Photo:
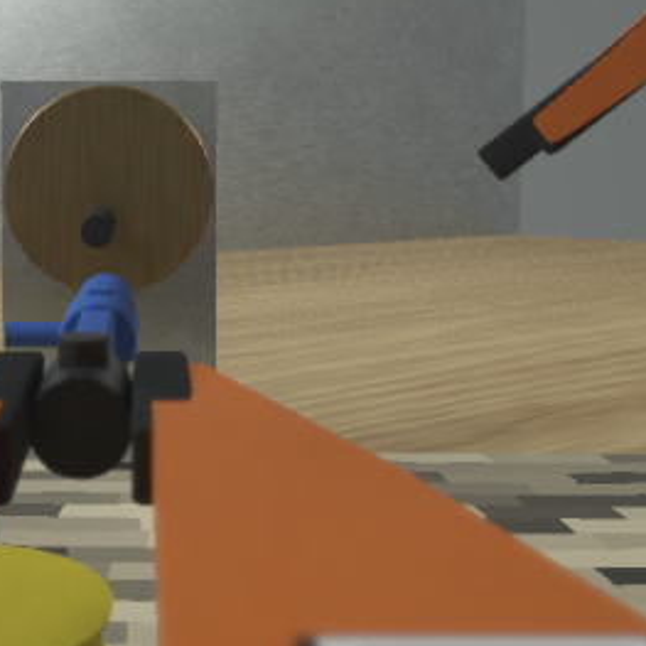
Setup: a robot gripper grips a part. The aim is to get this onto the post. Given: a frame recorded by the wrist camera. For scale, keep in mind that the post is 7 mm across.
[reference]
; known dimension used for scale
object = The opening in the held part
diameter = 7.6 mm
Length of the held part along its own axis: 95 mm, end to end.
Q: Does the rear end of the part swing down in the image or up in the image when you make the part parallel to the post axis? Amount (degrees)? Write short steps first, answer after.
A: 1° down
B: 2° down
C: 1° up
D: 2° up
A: Leading end at [105, 301]
50 mm back along its center line: [95, 351]
If it were straight, that would be at [101, 341]
The difference has a component of 9.9 px down in the image
At about 6.39 px/mm, that's 9.9 / 6.39 = 1.5 mm
Its rear end leans asin(1.5 / 50) = 2° that way, so its leading end points up in the image
So: D

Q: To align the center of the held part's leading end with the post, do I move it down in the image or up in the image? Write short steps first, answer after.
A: Leading end at [105, 301], post at [97, 231]
Gap along the axis ≈ 11.8 mm
Pushed straight on, it lands at [106, 294]
Its miss has a component of 63.0 px down in the image
Scale that way ≈ 4.73 px/mm
Offset = 63.0 / 4.73 = 13.3 mm
So: Up

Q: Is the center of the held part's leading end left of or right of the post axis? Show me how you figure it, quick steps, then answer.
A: Leading end at [105, 301], post at [97, 231]
Gap along the axis ≈ 11.8 mm
Pushed straight on, it lands at [106, 294]
Its miss has a component of 9.4 px right
Scale that way ≈ 4.75 px/mm
Offset = 9.4 / 4.75 = 2.0 mm
So: Right
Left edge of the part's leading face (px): [77, 301]
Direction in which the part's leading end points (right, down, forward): [0.00, -0.11, 0.99]
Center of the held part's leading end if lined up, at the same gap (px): [95, 235]
